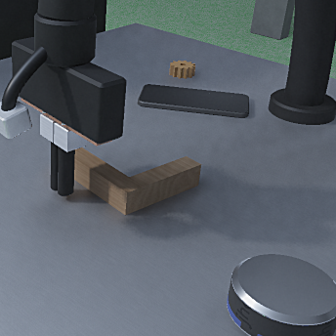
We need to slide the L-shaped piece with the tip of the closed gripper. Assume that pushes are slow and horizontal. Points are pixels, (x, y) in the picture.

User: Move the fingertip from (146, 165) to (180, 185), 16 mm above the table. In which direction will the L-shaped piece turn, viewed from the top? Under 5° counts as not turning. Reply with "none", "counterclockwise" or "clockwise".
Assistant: clockwise
